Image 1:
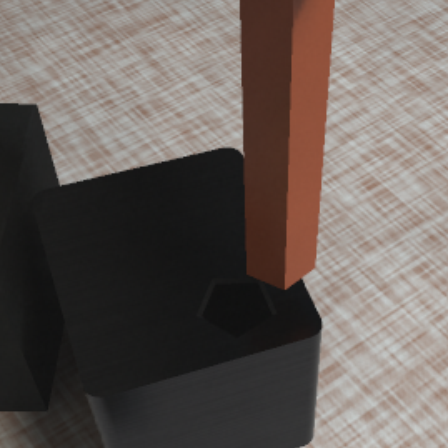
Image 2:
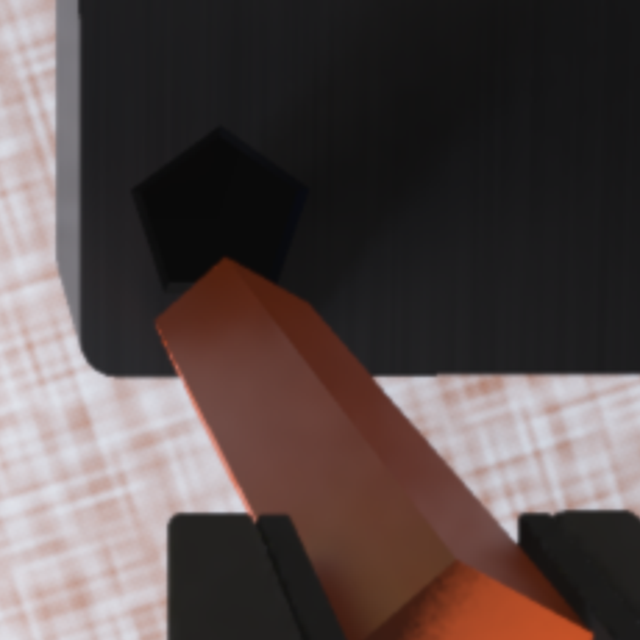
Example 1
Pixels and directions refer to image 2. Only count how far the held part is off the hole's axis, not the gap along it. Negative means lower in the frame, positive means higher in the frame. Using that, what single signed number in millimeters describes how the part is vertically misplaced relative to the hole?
-10 mm
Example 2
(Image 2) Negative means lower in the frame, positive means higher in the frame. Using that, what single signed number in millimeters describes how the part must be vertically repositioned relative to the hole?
+10 mm
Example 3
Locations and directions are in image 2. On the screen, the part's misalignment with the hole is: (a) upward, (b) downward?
(b) downward
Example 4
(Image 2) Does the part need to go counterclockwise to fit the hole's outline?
No
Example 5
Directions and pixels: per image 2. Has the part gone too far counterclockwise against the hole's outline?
Yes
